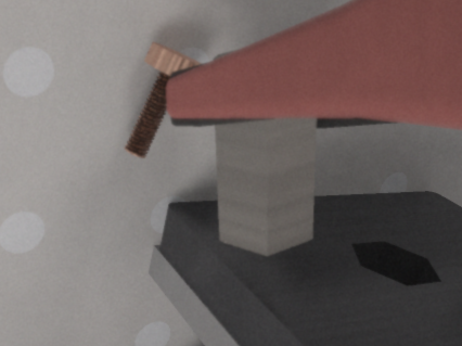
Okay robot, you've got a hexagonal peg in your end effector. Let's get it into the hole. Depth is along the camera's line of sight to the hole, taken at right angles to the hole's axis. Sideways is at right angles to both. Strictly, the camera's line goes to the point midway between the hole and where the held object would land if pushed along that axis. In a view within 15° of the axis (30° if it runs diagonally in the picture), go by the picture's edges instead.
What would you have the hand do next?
Swing the hexagonal peg's tail end 11° to the right and 12° further from the camera, pivoting on its tip. Move the hexagonal peg 31.2 mm to the right and 27.9 mm further from the camera. Then guide it straight in.
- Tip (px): x=264, y=228
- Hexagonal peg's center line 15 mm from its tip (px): x=263, y=171
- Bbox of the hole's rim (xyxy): [352, 241, 439, 285]
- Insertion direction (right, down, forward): [-0.17, 0.92, 0.34]
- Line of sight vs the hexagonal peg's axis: 56°
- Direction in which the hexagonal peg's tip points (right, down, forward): [0.08, 0.89, 0.45]
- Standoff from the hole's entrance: 10.5 mm
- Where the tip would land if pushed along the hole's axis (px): x=254, y=268
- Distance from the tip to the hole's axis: 41.9 mm
